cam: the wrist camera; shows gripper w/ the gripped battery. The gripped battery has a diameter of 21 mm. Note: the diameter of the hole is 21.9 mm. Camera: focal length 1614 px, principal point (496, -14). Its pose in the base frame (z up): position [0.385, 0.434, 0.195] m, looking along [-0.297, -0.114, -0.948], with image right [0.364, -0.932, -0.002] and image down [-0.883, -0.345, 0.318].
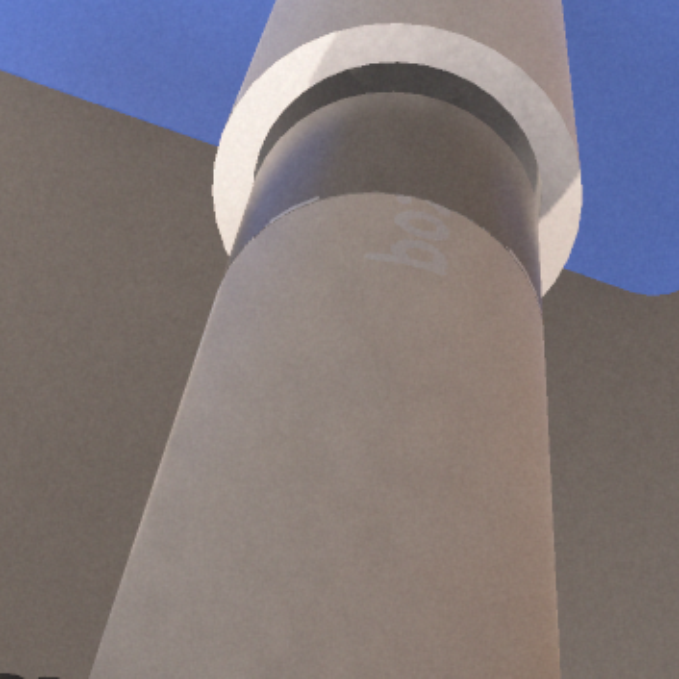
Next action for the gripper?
It's lined up and straight, so push it straight in.

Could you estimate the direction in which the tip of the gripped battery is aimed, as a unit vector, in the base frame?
[0.00, 0.00, -1.00]

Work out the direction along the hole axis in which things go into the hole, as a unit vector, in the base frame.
[0.00, 0.00, -1.00]

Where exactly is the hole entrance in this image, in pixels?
(397, 196)

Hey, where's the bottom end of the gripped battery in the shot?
(393, 224)

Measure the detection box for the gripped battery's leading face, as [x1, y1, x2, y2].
[249, 90, 538, 350]

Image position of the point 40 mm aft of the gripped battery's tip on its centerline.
(342, 598)

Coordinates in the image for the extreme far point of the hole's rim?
(380, 322)

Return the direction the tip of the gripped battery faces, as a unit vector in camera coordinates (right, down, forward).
[0.00, -0.32, 0.95]

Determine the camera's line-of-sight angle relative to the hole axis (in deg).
26°

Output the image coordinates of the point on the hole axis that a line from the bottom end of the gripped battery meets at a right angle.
(393, 228)

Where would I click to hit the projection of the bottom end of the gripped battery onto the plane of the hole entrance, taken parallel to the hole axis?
(397, 192)
